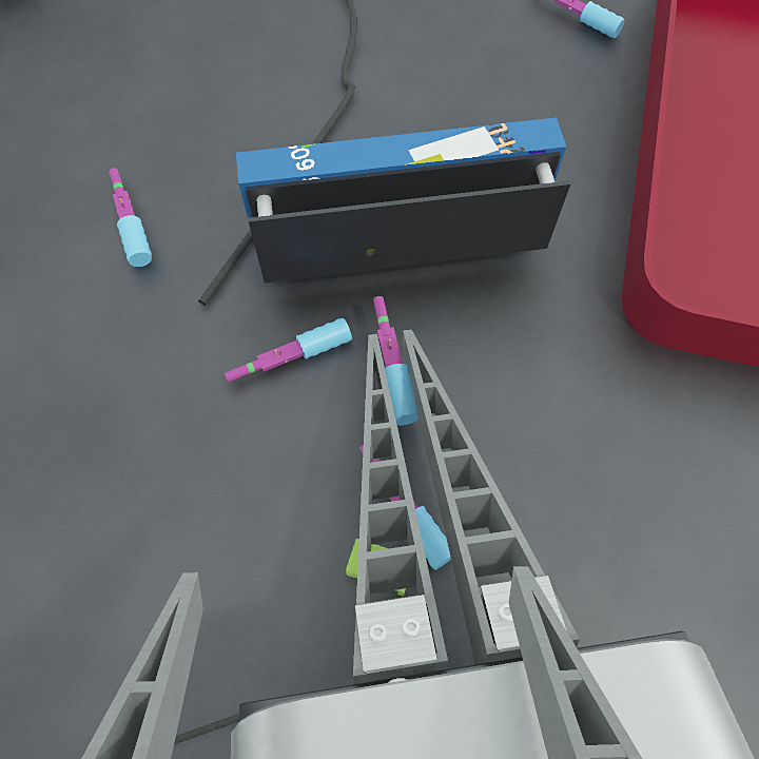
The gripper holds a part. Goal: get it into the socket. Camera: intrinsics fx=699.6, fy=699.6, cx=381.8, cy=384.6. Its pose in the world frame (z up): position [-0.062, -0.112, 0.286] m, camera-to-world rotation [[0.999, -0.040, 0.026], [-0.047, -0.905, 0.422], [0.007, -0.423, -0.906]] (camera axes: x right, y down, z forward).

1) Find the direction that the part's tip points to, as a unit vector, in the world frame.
[-0.15, 0.99, 0.00]
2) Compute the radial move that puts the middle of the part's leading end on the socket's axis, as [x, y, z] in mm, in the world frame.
[-0.1, 0.0, 3.7]
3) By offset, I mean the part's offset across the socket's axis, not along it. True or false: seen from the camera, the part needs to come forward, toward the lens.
True
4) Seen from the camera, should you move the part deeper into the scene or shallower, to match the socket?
Shallower
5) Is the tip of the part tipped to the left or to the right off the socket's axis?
left
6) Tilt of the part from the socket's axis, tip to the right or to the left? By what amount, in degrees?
3° left
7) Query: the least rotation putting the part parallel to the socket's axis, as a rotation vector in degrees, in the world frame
[0, 0, -3]
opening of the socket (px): (370, 252)
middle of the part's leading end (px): (378, 298)
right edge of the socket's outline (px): (376, 251)
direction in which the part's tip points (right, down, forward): [-0.20, -0.89, 0.41]
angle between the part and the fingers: 18°
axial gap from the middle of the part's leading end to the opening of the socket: 18.4 mm
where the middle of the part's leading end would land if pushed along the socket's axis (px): (371, 257)
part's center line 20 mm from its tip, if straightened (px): (386, 346)
